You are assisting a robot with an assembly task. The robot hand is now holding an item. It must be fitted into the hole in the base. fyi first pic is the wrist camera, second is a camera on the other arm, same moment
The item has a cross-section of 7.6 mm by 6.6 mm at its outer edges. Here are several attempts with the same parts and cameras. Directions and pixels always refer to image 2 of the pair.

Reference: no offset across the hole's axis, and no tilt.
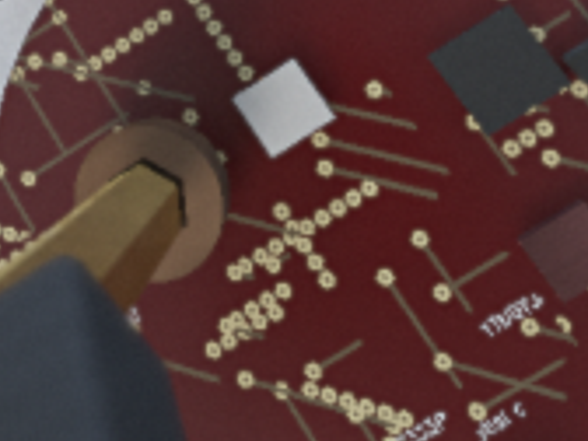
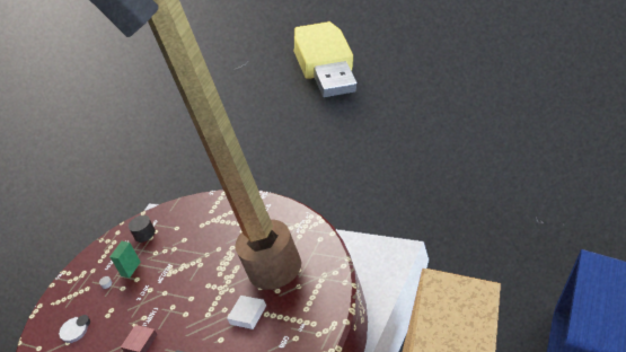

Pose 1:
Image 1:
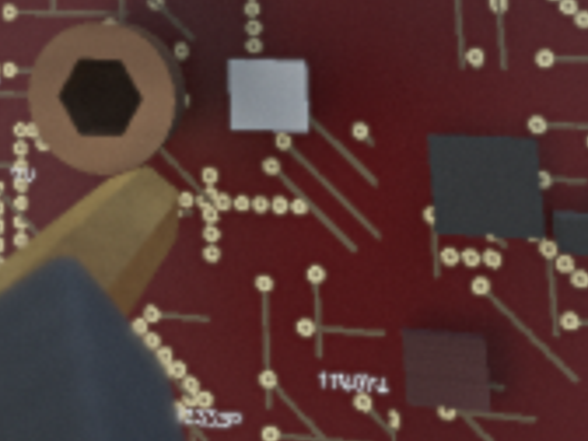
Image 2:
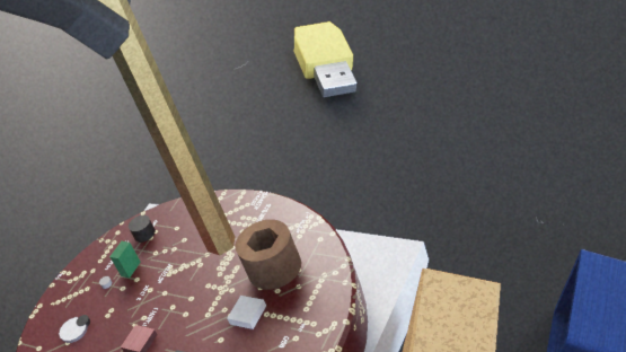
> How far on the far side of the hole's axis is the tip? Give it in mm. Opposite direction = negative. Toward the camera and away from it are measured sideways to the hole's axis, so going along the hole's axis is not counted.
+4.1
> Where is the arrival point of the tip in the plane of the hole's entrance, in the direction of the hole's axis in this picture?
[222, 245]

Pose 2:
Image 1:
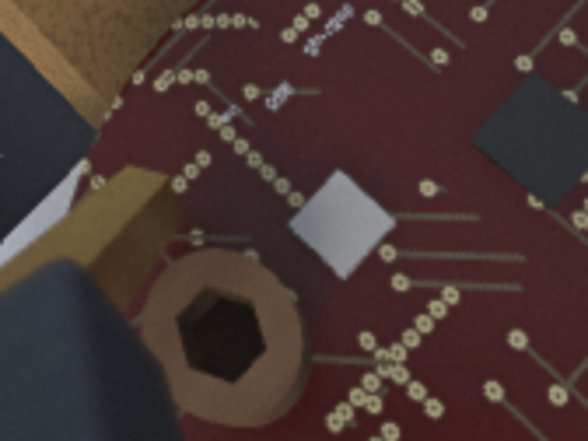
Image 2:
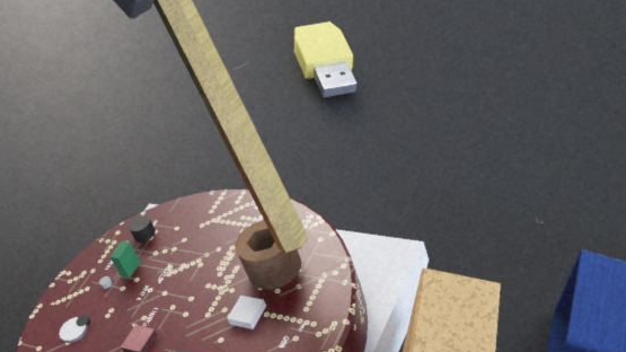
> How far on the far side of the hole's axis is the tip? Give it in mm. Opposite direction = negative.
-9.5
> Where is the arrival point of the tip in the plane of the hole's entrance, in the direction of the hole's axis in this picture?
[298, 254]

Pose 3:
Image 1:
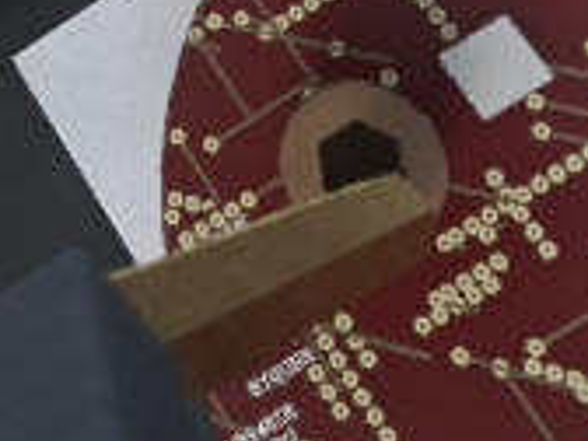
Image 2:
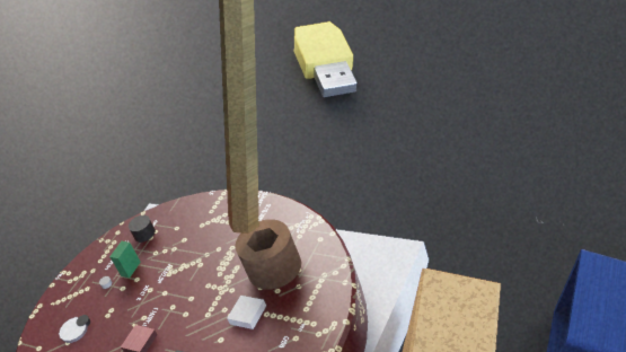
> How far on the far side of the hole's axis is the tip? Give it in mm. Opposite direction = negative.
+3.1
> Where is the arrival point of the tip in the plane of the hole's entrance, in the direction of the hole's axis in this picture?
[248, 236]
